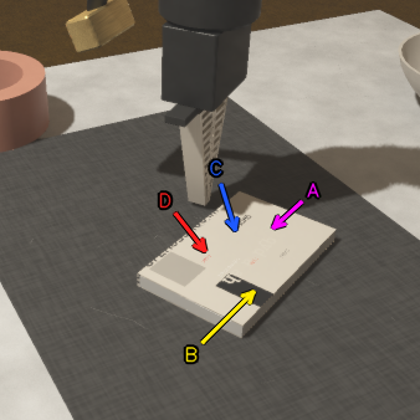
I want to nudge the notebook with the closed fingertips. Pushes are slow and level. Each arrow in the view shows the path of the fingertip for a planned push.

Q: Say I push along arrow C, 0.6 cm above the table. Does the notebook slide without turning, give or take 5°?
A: No
